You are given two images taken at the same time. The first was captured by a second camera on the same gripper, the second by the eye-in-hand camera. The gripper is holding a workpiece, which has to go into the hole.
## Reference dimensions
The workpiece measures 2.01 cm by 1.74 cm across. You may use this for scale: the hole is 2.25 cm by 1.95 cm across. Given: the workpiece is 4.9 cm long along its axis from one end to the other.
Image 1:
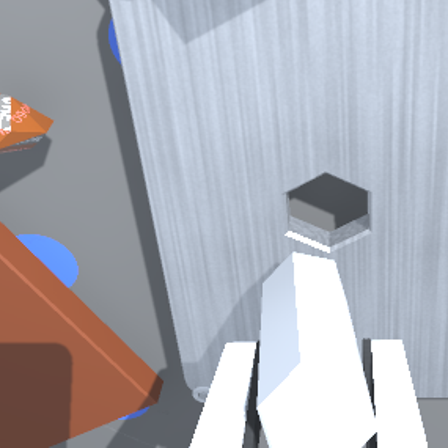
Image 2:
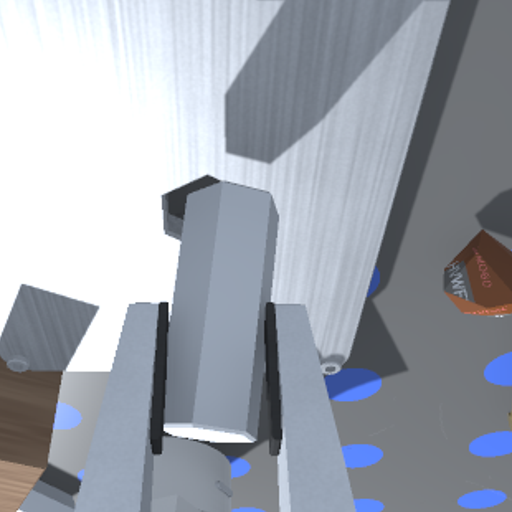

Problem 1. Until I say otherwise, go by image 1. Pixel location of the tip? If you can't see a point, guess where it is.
[304, 290]
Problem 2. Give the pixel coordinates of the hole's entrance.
[327, 213]
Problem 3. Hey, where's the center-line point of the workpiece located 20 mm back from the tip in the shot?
[309, 332]
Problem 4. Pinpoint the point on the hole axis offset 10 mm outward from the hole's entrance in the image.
[326, 242]
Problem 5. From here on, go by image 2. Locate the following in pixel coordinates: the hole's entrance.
[208, 215]
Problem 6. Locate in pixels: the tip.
[234, 203]
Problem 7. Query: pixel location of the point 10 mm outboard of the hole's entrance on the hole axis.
[207, 246]
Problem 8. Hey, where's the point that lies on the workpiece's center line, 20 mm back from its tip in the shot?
[223, 293]
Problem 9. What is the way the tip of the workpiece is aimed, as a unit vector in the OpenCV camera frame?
[0.12, -0.96, 0.25]
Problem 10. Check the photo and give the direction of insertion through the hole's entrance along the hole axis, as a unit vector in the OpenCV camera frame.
[0.01, -0.81, 0.59]
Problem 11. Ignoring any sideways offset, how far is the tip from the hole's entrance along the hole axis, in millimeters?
11 mm
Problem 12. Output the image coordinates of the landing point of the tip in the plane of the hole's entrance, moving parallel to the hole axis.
[233, 169]
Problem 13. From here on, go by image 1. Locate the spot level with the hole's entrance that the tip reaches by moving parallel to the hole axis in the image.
[306, 257]
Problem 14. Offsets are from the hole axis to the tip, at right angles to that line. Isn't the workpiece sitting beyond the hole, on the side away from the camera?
Yes
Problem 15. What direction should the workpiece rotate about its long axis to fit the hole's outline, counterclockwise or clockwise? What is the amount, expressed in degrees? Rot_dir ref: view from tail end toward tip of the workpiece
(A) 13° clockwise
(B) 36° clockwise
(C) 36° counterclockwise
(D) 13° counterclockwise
A
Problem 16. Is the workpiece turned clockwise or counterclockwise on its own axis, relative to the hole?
counterclockwise
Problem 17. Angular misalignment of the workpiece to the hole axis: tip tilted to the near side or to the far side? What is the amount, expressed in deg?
21° to the far side
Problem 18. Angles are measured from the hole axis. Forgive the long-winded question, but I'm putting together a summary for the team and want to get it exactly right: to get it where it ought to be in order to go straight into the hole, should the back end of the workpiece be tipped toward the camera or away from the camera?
Away
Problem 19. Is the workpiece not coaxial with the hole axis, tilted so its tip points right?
no
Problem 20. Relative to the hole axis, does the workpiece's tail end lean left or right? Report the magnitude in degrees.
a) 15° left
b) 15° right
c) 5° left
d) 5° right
d
